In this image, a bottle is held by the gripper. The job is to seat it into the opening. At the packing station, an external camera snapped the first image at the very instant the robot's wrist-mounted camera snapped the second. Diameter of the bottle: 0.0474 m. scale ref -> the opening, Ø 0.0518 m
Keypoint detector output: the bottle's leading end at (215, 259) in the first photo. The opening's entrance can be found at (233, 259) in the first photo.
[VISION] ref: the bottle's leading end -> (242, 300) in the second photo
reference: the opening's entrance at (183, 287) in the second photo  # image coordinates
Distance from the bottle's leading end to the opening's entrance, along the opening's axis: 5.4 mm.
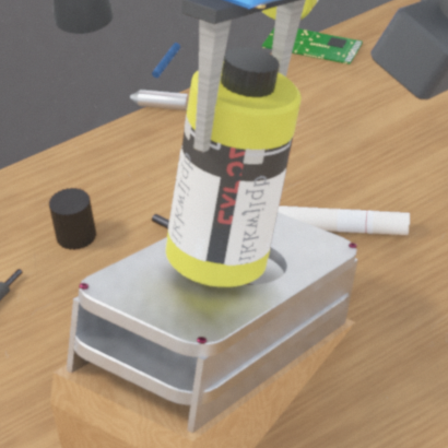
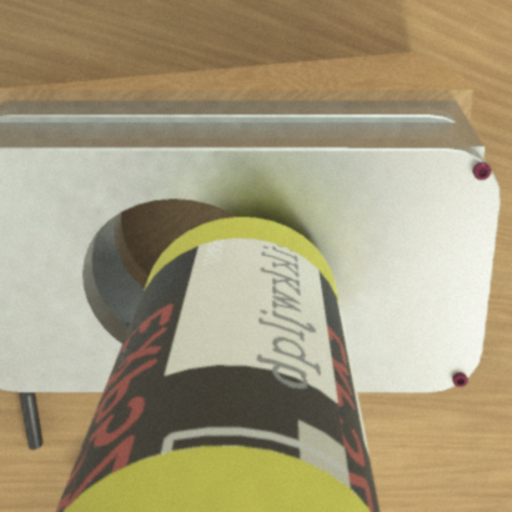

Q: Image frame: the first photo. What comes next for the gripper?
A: Swing the bottle's tail end 7° farther from the camera, pivoting on its leading end. Shift the bottle 8.3 mm right and 13.9 mm farther from the camera. Then push it straight in.
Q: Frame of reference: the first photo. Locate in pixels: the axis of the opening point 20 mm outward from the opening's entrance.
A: (239, 221)
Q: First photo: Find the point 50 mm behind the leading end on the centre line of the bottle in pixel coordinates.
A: (232, 167)
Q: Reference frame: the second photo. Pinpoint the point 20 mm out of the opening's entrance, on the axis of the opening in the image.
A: (163, 339)
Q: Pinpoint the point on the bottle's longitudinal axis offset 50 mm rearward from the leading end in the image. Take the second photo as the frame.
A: (228, 454)
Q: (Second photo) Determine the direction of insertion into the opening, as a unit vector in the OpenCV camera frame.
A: [0.00, -0.38, 0.92]
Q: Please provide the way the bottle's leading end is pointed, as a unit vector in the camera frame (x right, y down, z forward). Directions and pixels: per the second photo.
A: [-0.09, -0.30, 0.95]
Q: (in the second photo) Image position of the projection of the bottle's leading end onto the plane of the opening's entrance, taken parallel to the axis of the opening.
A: (245, 288)
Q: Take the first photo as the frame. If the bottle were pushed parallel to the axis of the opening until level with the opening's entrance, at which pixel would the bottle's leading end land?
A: (214, 269)
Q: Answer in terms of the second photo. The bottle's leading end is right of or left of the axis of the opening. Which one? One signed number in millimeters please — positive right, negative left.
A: 15.4
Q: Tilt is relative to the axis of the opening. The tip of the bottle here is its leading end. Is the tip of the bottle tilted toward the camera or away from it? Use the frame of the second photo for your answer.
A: away
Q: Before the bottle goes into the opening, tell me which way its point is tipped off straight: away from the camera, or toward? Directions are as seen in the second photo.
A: Away
